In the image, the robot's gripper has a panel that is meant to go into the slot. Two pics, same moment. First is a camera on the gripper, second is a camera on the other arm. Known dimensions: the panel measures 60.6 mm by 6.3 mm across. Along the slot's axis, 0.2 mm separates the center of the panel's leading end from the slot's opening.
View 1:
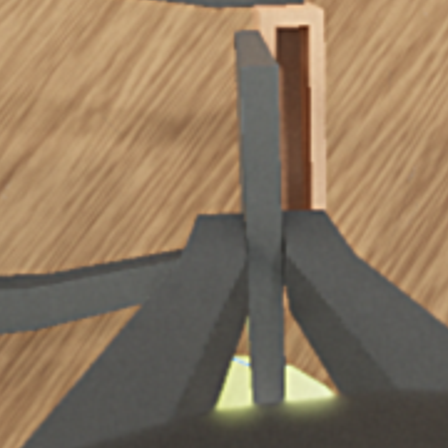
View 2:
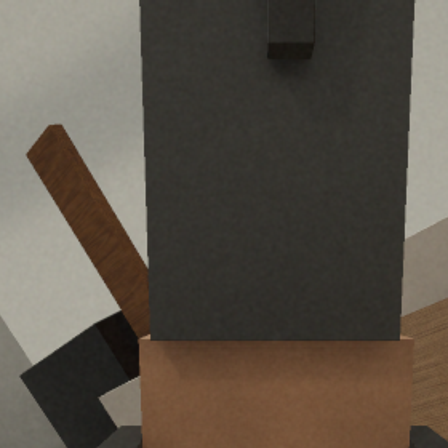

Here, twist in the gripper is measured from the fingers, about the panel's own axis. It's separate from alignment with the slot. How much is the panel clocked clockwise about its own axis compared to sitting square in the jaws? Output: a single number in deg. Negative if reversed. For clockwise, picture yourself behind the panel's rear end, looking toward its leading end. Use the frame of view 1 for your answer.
0

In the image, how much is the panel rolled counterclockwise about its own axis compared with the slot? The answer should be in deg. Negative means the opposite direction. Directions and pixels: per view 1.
0

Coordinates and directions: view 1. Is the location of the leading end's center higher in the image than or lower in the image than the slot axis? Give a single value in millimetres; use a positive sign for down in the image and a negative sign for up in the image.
-0.1

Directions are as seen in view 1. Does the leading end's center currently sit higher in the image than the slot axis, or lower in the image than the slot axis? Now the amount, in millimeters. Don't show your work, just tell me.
higher, 0.1 mm
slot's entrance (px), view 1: (294, 150)
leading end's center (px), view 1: (250, 150)
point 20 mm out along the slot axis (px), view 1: (301, 168)
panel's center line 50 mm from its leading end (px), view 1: (258, 203)
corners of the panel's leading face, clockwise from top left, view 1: (233, 30), (259, 29), (266, 262), (242, 263)
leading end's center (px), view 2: (274, 340)
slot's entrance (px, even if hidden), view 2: (275, 336)
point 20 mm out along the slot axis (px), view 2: (275, 260)
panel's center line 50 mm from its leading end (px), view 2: (275, 125)
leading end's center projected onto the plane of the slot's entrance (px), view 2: (274, 340)
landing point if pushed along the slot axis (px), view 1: (250, 150)
